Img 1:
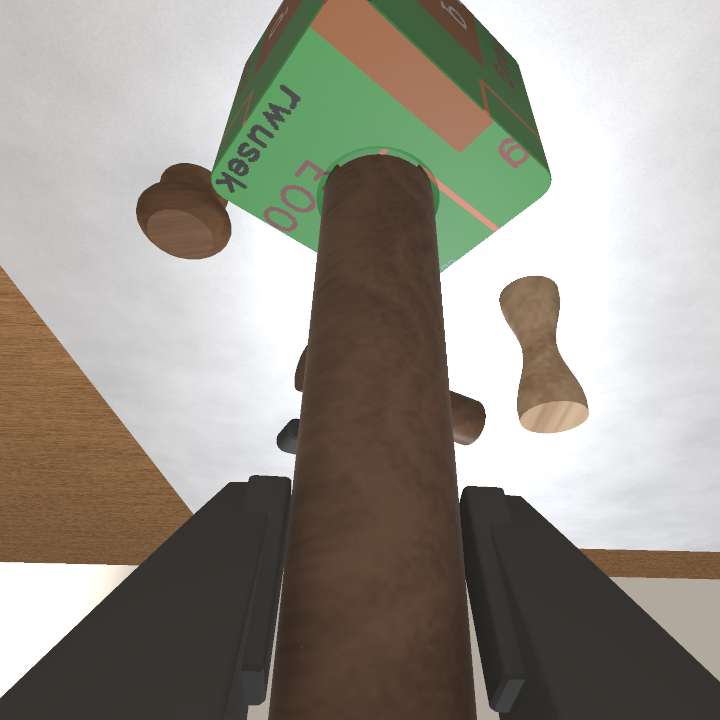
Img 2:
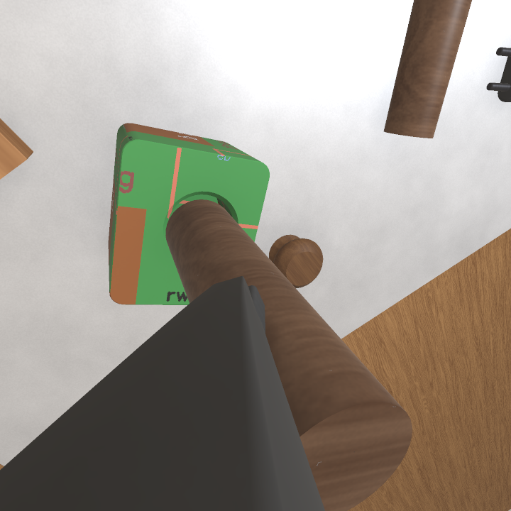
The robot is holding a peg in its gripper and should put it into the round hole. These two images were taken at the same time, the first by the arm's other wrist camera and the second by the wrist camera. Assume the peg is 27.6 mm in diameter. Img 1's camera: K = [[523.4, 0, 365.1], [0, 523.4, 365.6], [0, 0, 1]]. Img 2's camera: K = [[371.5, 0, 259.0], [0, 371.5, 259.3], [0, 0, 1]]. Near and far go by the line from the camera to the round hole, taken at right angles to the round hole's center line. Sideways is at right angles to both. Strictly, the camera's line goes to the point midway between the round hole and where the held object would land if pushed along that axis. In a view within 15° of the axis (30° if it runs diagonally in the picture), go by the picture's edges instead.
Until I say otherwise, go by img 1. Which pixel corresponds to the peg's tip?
(378, 203)
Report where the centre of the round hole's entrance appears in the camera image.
(377, 202)
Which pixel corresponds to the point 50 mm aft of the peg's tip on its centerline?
(376, 368)
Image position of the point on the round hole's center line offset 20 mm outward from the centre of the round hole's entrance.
(377, 257)
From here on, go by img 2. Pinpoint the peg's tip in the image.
(200, 232)
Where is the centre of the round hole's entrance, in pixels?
(202, 228)
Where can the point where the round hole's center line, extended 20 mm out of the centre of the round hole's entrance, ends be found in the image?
(214, 247)
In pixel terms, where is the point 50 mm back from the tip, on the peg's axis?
(237, 293)
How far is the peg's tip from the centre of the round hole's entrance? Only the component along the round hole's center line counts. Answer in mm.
2 mm
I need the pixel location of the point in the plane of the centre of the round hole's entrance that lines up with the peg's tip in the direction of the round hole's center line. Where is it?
(198, 230)
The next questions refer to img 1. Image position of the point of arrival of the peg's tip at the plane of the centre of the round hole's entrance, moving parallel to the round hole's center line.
(378, 197)
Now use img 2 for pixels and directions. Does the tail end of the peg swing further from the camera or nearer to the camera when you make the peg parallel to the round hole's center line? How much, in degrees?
0°
